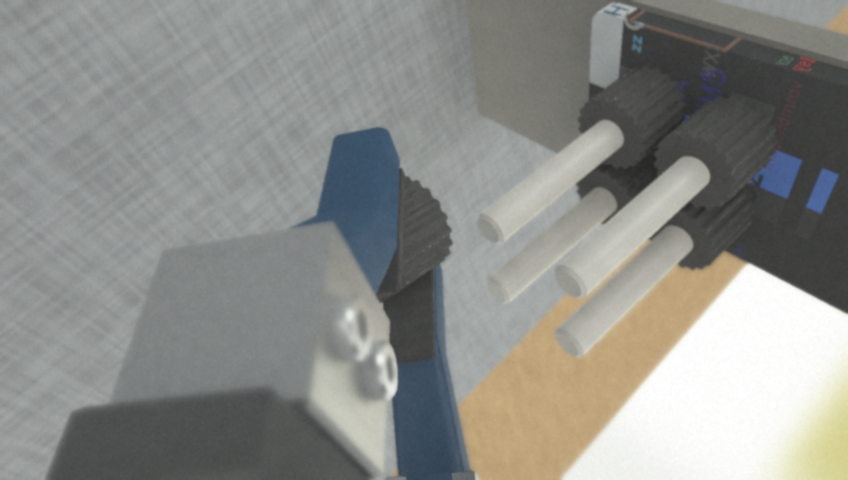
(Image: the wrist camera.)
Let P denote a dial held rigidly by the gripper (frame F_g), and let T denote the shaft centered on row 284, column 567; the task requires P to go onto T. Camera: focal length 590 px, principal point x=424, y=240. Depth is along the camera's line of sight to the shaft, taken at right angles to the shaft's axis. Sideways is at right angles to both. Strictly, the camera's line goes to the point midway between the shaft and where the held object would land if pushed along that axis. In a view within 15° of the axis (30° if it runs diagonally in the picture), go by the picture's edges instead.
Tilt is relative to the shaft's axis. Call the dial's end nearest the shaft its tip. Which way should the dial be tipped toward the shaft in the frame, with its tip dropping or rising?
rising
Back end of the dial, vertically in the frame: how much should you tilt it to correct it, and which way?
3°, down
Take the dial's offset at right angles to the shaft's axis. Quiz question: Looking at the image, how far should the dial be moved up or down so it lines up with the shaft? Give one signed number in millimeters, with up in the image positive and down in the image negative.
-26.6 mm
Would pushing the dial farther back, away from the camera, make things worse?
Yes
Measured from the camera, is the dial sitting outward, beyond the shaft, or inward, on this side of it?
Outward
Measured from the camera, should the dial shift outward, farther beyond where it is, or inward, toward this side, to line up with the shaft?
Inward
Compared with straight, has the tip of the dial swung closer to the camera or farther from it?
farther
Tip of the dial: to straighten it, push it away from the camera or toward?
Toward
